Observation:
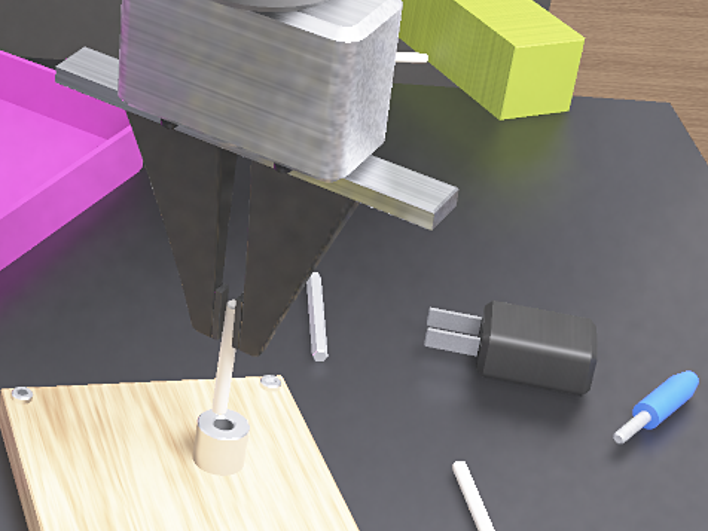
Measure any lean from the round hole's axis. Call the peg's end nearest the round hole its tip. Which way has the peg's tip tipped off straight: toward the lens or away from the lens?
Away from the lens, by 3.3°.
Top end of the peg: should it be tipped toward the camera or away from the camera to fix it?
away
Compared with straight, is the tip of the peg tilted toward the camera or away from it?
The tip is tilted 3.3° away from the camera.
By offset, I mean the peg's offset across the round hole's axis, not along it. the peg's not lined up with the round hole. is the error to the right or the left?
to the left
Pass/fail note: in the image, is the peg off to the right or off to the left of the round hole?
Off to the left
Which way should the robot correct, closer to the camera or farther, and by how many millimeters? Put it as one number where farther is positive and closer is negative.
+4.0 mm
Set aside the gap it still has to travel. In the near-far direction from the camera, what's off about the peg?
It's too near the camera.
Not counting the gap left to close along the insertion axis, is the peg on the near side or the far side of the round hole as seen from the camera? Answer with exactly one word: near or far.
near
